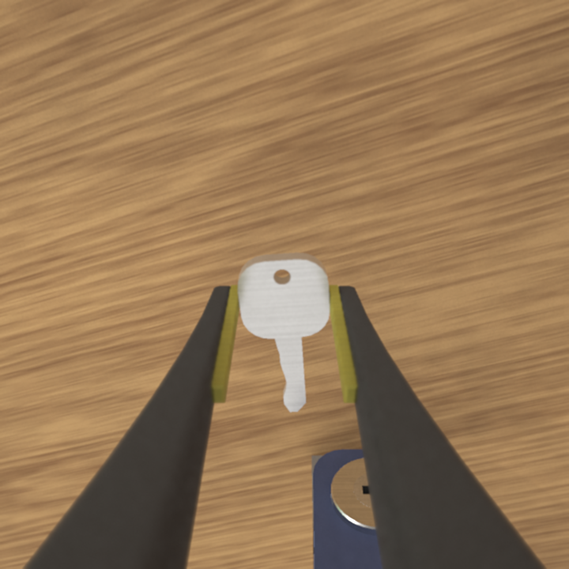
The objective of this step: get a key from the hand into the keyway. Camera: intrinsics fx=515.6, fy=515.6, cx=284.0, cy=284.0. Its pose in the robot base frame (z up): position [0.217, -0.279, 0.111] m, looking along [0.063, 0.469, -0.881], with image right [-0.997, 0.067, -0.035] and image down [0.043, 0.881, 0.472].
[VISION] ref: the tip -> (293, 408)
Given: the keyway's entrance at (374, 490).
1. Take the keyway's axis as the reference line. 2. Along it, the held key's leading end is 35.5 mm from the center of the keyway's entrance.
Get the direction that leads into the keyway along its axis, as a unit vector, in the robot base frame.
[0.03, 1.00, 0.00]

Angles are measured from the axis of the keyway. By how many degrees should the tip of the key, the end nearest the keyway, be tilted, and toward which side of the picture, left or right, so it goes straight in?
2.2° to the left

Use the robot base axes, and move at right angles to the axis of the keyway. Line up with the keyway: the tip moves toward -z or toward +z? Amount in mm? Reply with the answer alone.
3.0 mm -z

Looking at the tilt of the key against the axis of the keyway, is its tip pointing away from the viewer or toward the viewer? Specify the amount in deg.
1.0 degrees away

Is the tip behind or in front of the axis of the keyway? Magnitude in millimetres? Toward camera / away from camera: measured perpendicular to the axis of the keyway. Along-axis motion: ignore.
4.6 mm in front

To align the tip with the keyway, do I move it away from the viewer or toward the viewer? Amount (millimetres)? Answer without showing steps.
4.6 mm away

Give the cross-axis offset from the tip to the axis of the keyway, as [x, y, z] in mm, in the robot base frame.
[-23.9, 0.8, -3.0]
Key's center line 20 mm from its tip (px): (288, 348)
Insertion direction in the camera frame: [0.03, 0.88, 0.47]
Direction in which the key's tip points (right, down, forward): [0.07, 0.87, 0.48]
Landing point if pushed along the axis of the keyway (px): (296, 497)
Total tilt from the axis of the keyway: 2.4 degrees
